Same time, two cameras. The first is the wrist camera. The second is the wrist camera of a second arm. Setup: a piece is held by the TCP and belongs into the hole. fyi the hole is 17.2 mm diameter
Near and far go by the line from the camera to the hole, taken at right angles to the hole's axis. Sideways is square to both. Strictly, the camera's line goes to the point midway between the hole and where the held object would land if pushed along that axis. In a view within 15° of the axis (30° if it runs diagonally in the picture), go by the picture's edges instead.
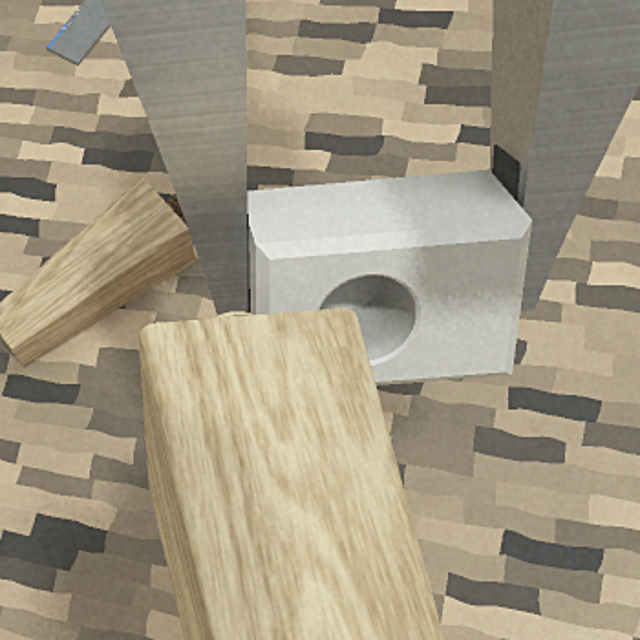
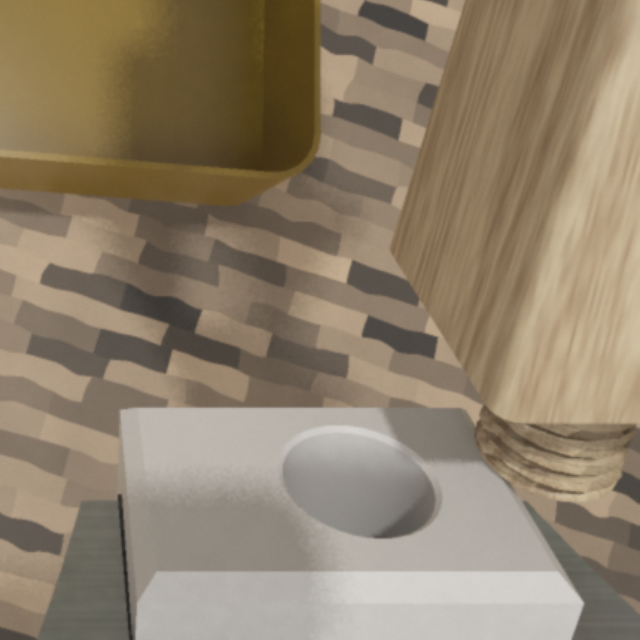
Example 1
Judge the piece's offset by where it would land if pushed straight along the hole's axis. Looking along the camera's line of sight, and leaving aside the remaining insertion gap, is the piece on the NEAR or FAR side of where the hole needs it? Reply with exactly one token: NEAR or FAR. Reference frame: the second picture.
FAR
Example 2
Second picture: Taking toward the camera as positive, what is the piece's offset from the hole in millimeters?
-14.0 mm
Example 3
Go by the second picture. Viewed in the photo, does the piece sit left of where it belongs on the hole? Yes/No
No
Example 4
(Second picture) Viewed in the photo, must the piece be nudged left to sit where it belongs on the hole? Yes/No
Yes
